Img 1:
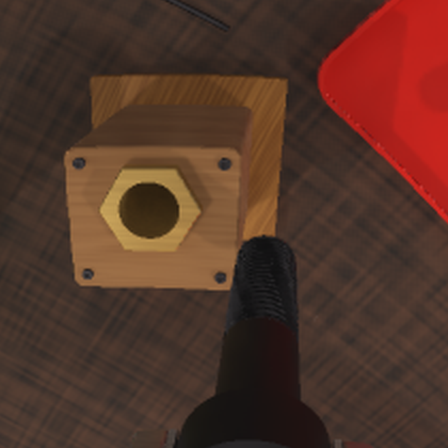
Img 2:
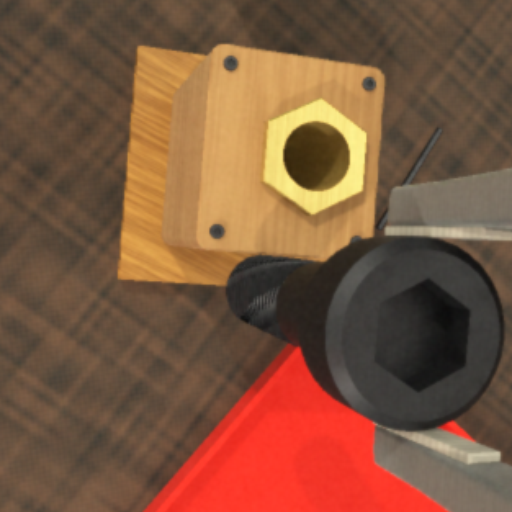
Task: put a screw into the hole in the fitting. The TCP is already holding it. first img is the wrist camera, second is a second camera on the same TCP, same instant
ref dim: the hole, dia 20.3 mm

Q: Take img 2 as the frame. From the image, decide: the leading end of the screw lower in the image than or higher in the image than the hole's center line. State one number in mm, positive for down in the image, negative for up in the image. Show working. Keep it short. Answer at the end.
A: Leading end at x=259, y=290, hole at x=317, y=156
Gap along the axis ≈ 4.5 mm
Pushed straight in, it lands at x=256, y=289
Its miss has a component of 132.9 px down in the image
Scale that way ≈ 3.51 px/mm
Offset = 132.9 / 3.51 = 37.9 mm
Answer: 37.9
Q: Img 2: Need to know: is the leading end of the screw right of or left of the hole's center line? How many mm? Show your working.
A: Leading end at x=259, y=290, hole at x=317, y=156
Gap along the axis ≈ 4.5 mm
Pushed straight in, it lands at x=256, y=289
Its miss has a component of 60.8 px left
Scale that way ≈ 3.42 px/mm
Offset = 60.8 / 3.42 = 17.8 mm
Answer: Left, 17.8 mm
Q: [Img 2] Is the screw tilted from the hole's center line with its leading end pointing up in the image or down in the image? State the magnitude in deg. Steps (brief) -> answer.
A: Leading end at x=259, y=290
50 mm back along its center line: x=310, y=304
If it were straight, that would be at x=309, y=304
The difference has a component of 0.2 px up in the image
At about 4.47 px/mm, that's 0.2 / 4.47 = 0.0 mm
Its tail end leans asin(0.0 / 50) = 0° that way
Answer: 0 degrees
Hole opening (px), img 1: x=148, y=210
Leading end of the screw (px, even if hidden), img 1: x=265, y=261
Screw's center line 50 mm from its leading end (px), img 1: x=261, y=336
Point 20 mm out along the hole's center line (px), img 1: x=136, y=232
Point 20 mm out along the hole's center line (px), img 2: x=338, y=150
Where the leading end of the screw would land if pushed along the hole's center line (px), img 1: x=266, y=256
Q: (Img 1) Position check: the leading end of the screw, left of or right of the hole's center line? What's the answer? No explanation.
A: Right
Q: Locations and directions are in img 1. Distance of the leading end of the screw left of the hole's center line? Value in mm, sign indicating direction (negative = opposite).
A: -41.5
